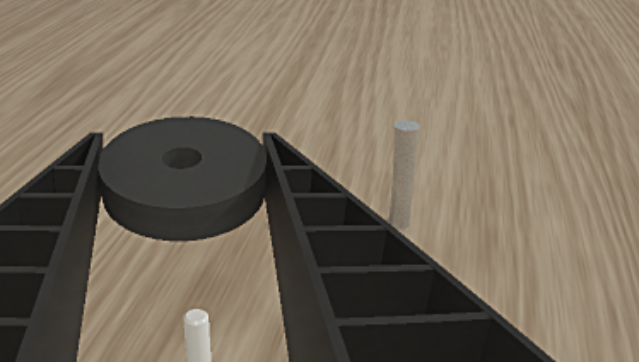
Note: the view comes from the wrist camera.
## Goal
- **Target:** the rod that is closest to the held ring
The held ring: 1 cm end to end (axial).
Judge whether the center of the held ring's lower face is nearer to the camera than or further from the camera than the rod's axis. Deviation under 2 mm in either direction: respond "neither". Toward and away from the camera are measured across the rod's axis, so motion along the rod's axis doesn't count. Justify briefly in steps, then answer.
Bottom at (183, 190), rod at (195, 315)
Gap along the axis ≈ 33.7 mm
Pushed straight on, it lands at (191, 299)
Its miss has a component of 16.1 px further from the camera
Scale that way ≈ 2.26 px/mm
Offset = 16.1 / 2.26 = 7.1 mm
=> Further

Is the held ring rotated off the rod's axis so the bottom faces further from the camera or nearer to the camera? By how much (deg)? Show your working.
If it were straight, the held ring would be seen about 62° from end-on
It's seen about 55° from end-on
Its top leans 62 - 55 = 7° nearer to the camera, so its bottom points further from the camera
=> Further, 7°

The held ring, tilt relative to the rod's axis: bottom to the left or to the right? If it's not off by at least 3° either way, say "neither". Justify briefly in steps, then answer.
Bottom at (183, 190)
10 mm back along its center line: (181, 156)
If it were straight, that would be at (180, 154)
The difference has a component of 0.8 px to the right
At about 4.14 px/mm, that's 0.8 / 4.14 = 0.2 mm
Its top leans asin(0.2 / 10) = 1° that way, so its bottom points to the left
=> neither

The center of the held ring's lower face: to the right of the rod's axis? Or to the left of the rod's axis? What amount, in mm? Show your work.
Bottom at (183, 190), rod at (195, 315)
Gap along the axis ≈ 33.7 mm
Pushed straight on, it lands at (191, 299)
Its miss has a component of 2.9 px to the left
Scale that way ≈ 3.74 px/mm
Offset = 2.9 / 3.74 = 0.8 mm
=> Left, 0.8 mm
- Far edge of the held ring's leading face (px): (180, 147)
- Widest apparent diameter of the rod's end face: 20 px
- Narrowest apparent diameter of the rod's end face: 12 px
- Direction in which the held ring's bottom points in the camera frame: [0.04, 0.84, 0.54]
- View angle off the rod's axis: 52°
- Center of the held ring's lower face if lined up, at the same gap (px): (187, 204)
